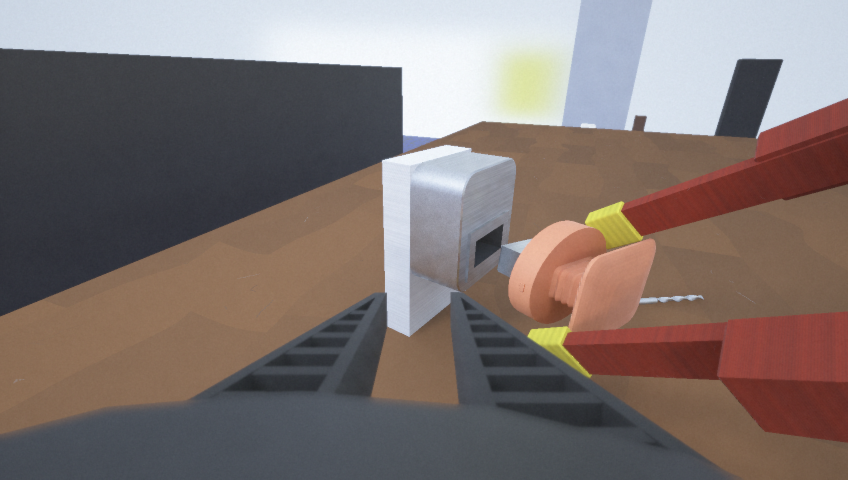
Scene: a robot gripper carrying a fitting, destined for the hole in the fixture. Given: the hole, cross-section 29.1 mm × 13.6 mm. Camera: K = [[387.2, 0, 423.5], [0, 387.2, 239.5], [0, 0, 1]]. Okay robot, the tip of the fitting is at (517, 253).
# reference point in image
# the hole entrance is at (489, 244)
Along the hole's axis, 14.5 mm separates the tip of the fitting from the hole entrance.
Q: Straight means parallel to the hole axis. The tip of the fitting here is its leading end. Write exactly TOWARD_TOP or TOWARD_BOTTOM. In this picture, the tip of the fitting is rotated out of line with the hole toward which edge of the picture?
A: TOWARD_TOP
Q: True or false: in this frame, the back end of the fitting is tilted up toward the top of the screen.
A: False
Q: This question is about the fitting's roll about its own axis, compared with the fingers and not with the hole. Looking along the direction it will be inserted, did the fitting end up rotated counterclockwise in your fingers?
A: No
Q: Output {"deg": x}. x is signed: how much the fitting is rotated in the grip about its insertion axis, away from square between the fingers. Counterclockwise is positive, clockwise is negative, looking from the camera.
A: {"deg": -32}
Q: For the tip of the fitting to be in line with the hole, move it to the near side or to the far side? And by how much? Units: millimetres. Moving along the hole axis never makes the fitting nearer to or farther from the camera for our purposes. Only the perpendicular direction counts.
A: Near side, 0.1 mm
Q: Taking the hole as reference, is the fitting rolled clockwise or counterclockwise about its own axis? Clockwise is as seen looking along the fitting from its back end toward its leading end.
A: Clockwise
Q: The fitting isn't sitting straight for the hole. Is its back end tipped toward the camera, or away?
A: Toward
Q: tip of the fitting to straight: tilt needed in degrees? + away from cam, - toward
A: -13°
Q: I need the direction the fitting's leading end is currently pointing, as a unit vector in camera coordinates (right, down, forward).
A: [-0.64, -0.32, 0.70]
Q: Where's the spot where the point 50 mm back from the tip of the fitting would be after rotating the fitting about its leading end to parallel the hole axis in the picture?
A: (635, 286)
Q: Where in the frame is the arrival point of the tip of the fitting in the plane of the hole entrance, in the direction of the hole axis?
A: (489, 245)
